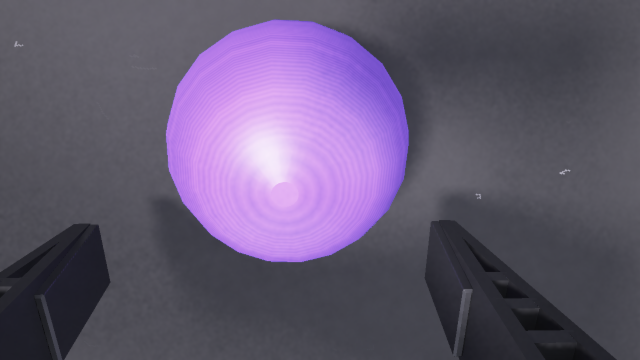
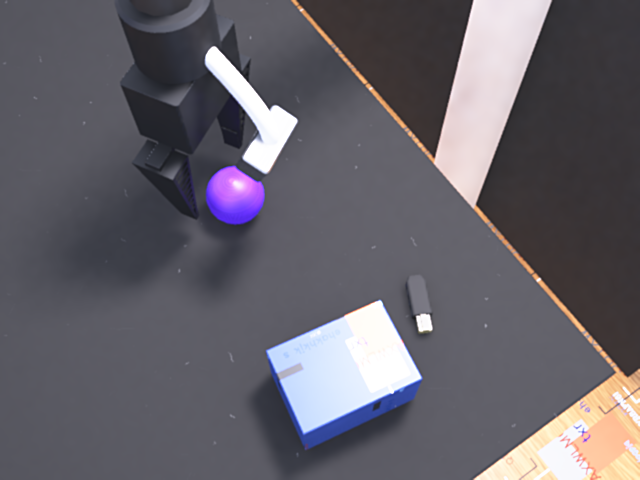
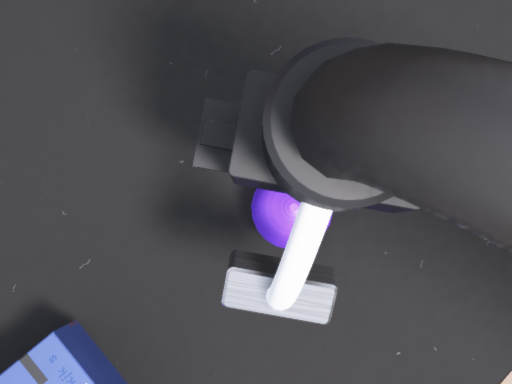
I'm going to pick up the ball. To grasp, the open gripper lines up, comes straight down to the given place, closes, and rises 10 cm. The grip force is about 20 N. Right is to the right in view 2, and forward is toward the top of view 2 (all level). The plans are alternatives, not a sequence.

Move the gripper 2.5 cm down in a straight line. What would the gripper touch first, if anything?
Nothing

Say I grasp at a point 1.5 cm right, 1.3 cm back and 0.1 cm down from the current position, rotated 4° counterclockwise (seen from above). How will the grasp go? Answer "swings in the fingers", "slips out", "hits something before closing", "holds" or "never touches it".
holds

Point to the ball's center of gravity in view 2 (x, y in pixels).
[235, 195]

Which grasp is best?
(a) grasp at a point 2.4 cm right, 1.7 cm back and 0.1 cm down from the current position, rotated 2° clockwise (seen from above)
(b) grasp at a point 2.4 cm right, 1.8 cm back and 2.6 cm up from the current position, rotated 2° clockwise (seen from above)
(a)

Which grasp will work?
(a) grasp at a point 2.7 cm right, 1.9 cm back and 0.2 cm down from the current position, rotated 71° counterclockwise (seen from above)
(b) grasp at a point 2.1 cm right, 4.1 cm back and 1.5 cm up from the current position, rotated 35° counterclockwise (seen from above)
(a)

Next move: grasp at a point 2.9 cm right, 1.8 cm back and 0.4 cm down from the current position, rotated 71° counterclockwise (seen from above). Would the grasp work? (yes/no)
yes

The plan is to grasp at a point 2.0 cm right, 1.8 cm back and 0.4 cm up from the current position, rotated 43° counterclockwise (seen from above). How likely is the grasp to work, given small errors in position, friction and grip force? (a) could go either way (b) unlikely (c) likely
a

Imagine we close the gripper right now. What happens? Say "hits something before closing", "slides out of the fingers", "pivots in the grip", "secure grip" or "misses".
slides out of the fingers

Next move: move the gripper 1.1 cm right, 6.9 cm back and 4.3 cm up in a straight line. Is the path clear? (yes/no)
yes

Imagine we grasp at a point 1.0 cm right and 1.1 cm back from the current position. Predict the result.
It's held firmly, and lifts cleanly.
